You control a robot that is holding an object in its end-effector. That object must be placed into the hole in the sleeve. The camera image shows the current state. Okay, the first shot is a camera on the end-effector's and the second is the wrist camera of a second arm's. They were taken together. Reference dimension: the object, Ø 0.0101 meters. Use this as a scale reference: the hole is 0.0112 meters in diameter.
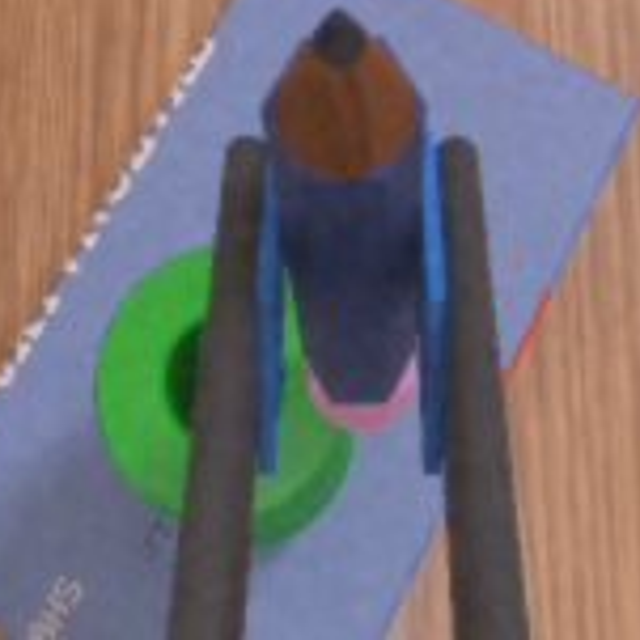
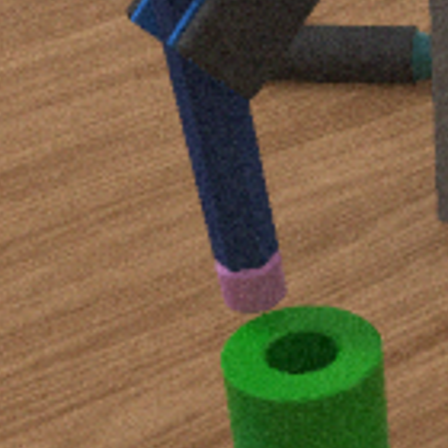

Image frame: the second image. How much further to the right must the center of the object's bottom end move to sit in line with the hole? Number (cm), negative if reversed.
0.59
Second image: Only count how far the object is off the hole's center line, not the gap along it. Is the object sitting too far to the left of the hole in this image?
Yes
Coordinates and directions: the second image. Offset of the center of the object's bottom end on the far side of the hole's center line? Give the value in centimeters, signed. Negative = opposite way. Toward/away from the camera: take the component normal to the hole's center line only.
1.14
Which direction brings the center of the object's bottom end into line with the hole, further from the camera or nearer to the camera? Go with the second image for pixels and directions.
nearer
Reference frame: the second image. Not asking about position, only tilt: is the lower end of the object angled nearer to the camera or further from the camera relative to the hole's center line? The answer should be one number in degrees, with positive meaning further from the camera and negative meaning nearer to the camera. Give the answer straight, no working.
3
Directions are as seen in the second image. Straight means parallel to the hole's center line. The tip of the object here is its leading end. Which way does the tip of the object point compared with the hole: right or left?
Right
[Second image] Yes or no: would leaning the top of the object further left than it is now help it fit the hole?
no
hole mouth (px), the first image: (223,377)
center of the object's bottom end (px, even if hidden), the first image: (360,374)
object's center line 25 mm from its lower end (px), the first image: (355,305)
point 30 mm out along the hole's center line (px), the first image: (199,329)
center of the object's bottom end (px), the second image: (256,297)
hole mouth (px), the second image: (301,349)
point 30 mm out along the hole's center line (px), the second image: (281,173)
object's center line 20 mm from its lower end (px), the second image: (232,190)
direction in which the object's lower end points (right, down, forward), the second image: [0.12, 0.77, 0.62]
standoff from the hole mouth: 0.27 cm
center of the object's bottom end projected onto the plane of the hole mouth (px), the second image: (258,311)
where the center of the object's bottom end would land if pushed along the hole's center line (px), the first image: (360,377)
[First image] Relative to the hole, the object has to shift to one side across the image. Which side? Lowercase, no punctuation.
left
